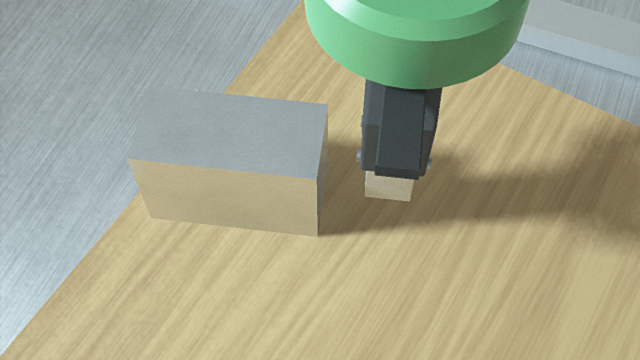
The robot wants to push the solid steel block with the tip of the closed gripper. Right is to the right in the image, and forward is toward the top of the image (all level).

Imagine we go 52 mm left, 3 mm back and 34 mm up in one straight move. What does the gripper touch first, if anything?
The solid steel block
